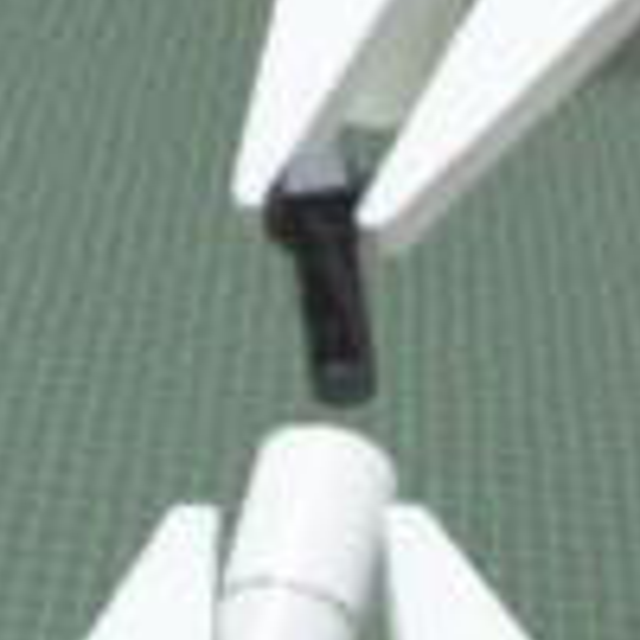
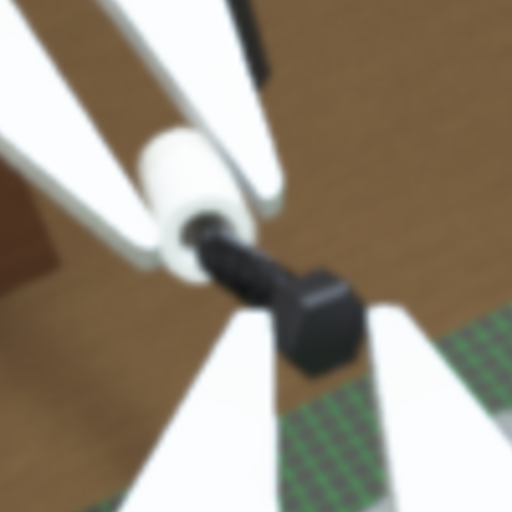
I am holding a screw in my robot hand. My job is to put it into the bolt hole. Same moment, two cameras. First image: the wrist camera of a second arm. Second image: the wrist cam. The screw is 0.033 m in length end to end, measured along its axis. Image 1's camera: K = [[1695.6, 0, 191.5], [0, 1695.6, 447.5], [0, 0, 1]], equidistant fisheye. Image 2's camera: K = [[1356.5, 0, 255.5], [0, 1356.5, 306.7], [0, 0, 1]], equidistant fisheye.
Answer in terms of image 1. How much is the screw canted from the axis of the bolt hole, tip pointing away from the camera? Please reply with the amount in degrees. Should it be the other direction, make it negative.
-4
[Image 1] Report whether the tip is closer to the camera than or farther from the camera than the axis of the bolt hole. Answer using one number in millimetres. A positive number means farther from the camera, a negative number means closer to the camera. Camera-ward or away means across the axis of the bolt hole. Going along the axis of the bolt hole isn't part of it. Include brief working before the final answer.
Image 1: tip at (345, 389), bolt hole at (328, 471)
Image 2: tip at (216, 252), bolt hole at (207, 238)
Let g be the gap along the axis, d the offset away from image 1's camera, and s the offset to the right in image 1
s ≈ -0.5 mm
In image 1 it looks 9.4 mm out along the axis: 0.82 g - 0.57 d = 9.4
In image 2 it looks 2.4 mm out along the axis: 0.44 g + 0.9 d + 0.02 s = 2.4
Solving: g = 9.9 mm, d = -2.2 mm
So: -2.2
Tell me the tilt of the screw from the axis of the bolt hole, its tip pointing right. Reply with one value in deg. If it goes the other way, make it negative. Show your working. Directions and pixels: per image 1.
Tip at (345, 389)
30 mm back along its center line: (317, 203)
If it were straight, that would be at (393, 203)
The difference has a component of 74.0 px left
At about 8.08 px/mm, that's 74.0 / 8.08 = 9.2 mm
Its rear end leans asin(9.2 / 30) = 18° that way, so its tip points right
So: 18
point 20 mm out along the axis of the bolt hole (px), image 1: (364, 335)
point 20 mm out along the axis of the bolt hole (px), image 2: (230, 295)
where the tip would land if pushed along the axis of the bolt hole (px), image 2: (205, 225)
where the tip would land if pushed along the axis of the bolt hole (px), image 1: (326, 458)
